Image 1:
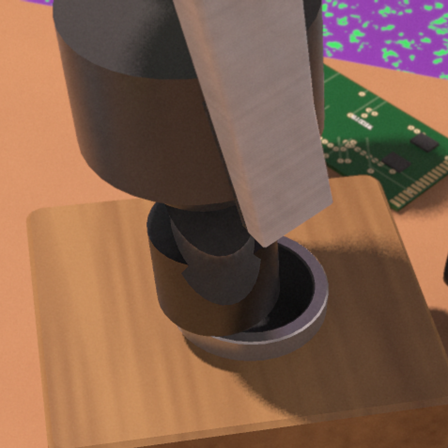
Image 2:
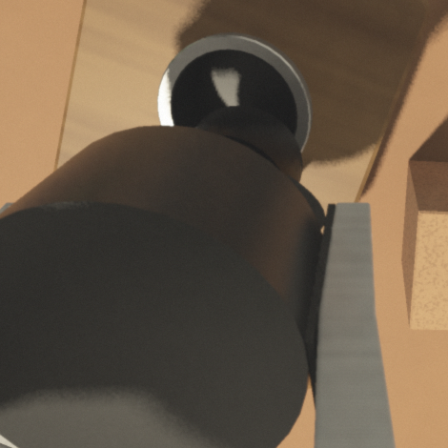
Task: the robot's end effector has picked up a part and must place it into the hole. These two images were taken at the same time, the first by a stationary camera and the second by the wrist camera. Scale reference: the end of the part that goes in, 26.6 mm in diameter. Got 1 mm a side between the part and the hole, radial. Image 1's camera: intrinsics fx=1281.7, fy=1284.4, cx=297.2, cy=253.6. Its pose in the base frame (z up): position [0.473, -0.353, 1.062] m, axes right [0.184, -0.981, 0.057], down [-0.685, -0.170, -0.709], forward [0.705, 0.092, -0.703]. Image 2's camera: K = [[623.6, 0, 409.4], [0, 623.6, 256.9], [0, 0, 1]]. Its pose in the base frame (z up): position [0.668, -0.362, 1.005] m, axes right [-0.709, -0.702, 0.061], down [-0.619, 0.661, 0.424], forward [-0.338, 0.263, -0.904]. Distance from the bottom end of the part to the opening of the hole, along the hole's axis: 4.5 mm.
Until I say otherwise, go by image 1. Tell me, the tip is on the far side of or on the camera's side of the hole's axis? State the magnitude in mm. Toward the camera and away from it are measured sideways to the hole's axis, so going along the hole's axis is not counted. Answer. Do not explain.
Camera's side, 7.5 mm
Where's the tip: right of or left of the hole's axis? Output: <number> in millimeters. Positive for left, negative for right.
6.6
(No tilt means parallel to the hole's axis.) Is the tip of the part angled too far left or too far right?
Too far right
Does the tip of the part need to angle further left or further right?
Further left
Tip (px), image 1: (219, 292)
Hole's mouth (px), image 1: (249, 283)
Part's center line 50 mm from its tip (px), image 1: (199, 111)
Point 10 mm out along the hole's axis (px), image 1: (250, 251)
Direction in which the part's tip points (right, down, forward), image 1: [0.03, 0.70, 0.71]
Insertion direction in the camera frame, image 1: [-0.06, 0.71, 0.70]
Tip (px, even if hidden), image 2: (246, 159)
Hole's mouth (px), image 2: (234, 114)
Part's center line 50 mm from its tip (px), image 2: (184, 266)
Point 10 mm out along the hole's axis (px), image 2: (225, 124)
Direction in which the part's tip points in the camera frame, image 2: [-0.02, -0.49, 0.87]
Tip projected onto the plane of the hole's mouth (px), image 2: (250, 154)
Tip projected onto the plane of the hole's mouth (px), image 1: (218, 306)
